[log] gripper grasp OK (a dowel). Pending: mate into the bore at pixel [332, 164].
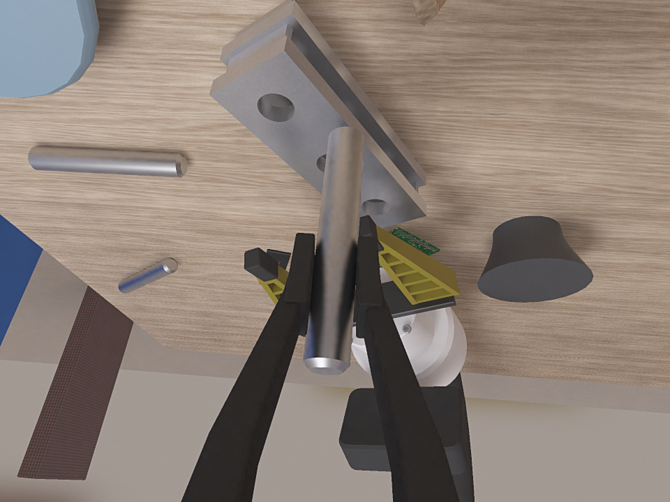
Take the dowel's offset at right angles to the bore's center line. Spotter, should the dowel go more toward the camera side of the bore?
No

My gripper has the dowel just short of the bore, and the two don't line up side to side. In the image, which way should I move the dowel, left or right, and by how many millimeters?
Left, 4.6 mm

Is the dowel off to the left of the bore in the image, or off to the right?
It's off to the right.
